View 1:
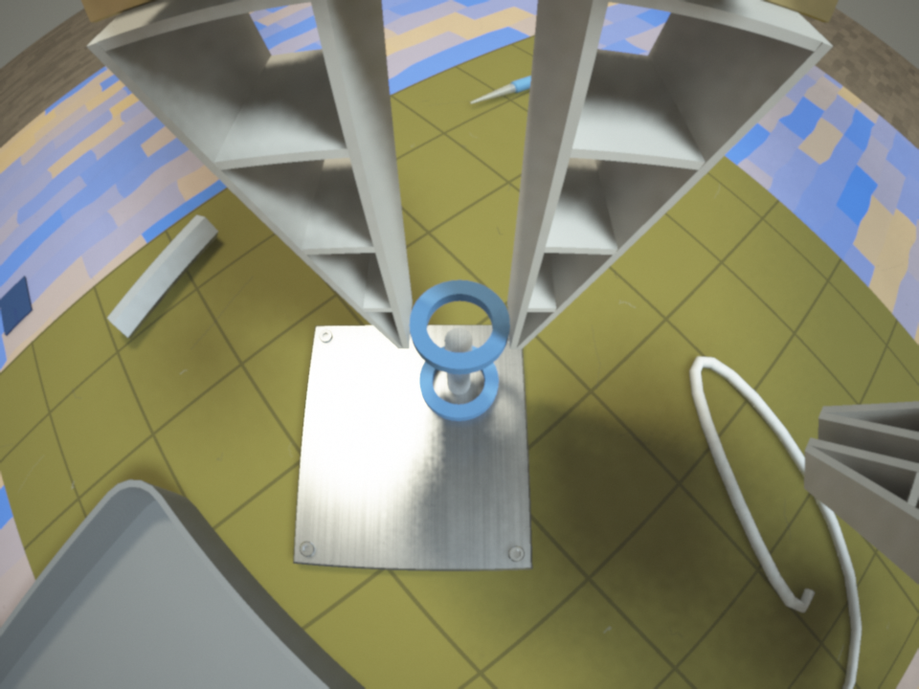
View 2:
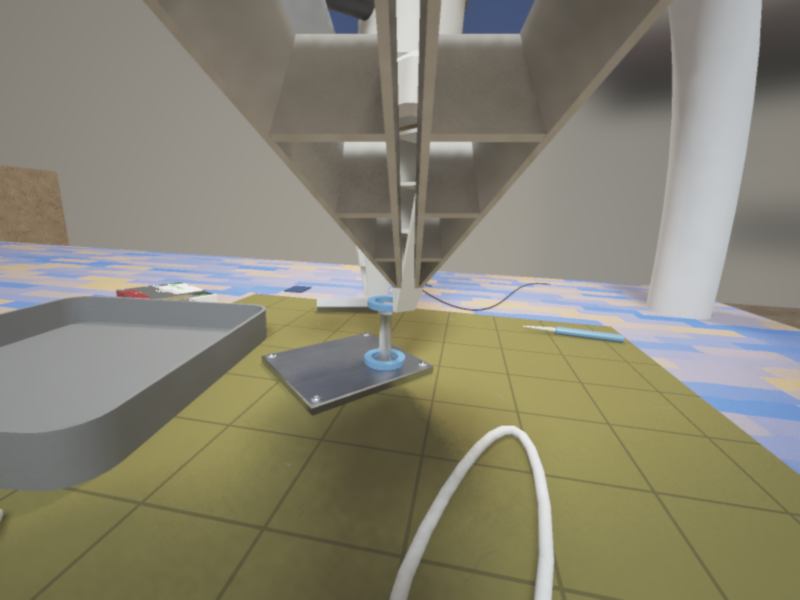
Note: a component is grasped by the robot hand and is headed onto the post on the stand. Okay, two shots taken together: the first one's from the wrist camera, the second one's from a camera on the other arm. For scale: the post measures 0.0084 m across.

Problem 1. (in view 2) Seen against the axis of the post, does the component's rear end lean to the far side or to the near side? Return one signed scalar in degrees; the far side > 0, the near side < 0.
-0.1
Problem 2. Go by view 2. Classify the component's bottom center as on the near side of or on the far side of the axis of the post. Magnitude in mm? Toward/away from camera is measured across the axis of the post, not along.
Far side, 0.4 mm
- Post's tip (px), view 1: [458, 340]
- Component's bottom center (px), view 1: [459, 329]
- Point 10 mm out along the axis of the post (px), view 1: [458, 324]
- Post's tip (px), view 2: [386, 313]
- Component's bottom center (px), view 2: [388, 306]
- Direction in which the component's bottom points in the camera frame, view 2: [-0.05, 0.97, 0.23]
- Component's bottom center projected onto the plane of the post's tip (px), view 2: [388, 313]
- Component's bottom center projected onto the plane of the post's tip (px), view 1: [459, 336]
